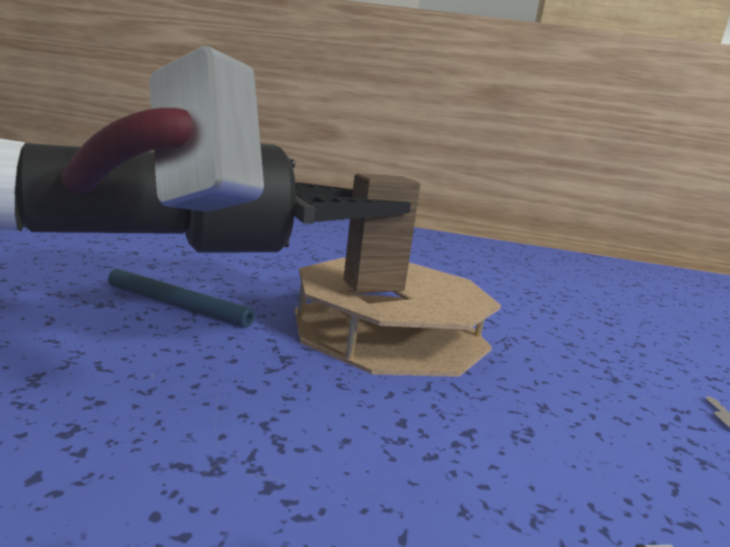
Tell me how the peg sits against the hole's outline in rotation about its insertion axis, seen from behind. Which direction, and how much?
Clockwise, 10 degrees

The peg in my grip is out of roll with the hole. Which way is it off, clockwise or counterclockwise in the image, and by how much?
Clockwise, by 10°.

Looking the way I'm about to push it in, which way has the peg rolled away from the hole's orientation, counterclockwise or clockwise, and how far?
Clockwise, 10°.

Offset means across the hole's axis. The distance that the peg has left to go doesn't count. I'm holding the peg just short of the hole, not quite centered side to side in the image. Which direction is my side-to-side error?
Leftward.

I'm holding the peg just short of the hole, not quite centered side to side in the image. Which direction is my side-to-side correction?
Rightward.

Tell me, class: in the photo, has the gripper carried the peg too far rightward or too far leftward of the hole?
It has carried it too far leftward.
